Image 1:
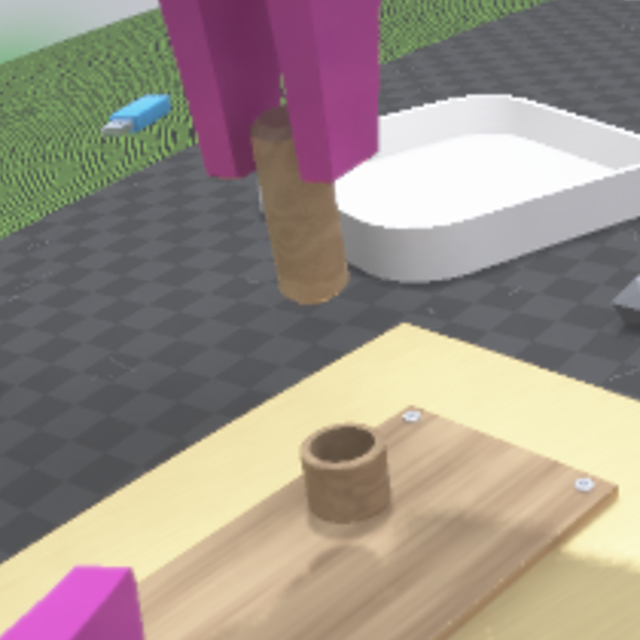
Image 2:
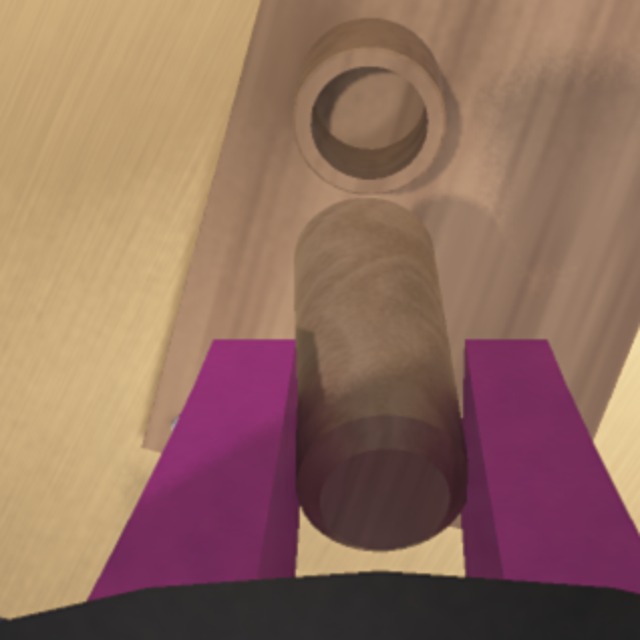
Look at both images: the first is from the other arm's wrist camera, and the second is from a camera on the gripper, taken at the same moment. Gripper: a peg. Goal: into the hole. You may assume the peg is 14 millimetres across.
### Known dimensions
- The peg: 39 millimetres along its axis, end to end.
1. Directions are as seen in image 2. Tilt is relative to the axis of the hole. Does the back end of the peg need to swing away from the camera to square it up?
No

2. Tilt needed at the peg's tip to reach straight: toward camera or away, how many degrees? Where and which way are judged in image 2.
Away, 8°

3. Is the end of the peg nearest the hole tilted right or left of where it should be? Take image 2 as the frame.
left

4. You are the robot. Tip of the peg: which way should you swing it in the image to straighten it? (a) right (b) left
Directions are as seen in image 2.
a

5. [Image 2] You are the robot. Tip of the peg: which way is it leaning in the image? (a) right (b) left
b

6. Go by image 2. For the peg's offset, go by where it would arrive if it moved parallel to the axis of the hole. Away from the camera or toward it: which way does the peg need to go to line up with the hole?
toward

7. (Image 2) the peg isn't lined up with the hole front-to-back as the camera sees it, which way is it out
back, away from the camera
